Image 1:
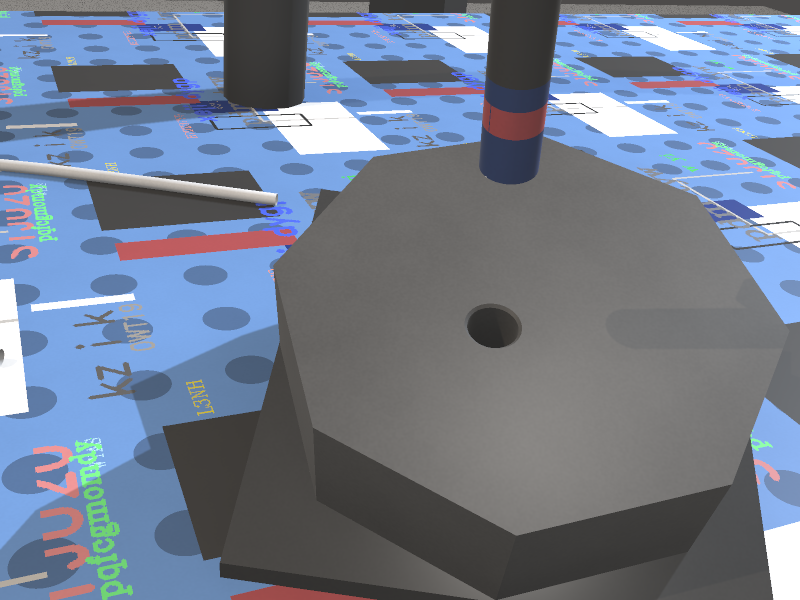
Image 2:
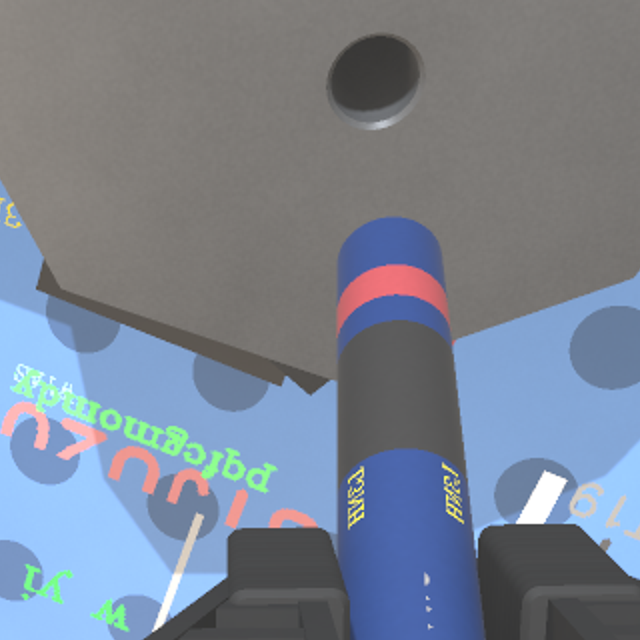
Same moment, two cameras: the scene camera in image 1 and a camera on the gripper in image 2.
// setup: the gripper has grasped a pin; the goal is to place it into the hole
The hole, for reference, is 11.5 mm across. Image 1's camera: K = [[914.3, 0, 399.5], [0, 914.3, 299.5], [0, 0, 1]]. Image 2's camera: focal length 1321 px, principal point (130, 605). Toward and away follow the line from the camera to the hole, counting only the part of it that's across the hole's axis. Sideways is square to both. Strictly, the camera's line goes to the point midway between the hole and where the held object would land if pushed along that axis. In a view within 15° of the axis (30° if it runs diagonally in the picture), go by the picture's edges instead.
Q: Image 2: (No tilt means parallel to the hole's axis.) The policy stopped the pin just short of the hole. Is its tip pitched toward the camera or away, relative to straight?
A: Its tip is pitched away from the camera.
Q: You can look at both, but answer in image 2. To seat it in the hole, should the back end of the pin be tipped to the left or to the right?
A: right
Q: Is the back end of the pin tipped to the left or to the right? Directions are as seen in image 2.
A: left
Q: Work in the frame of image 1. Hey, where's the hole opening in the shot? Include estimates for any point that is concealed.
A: (493, 325)
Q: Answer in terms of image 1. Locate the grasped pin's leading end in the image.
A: (508, 166)
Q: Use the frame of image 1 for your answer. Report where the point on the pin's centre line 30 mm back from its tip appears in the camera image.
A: (524, 17)
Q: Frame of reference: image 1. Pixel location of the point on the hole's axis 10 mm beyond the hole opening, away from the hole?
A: (499, 296)
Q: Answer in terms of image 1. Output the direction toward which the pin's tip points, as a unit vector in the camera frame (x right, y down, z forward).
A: [0.00, 0.71, 0.71]
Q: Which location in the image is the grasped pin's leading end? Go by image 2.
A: (389, 264)
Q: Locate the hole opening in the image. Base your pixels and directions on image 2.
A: (375, 82)
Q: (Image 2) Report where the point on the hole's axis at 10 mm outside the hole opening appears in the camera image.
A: (384, 116)
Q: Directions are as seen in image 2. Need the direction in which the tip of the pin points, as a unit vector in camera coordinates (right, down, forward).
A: [0.11, -0.70, 0.71]
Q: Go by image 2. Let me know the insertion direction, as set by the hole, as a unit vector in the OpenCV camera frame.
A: [0.02, -0.71, 0.71]
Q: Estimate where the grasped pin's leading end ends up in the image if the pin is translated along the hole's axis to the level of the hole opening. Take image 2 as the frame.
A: (348, 86)
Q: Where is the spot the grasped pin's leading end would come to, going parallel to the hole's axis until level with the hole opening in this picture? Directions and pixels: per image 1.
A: (481, 316)
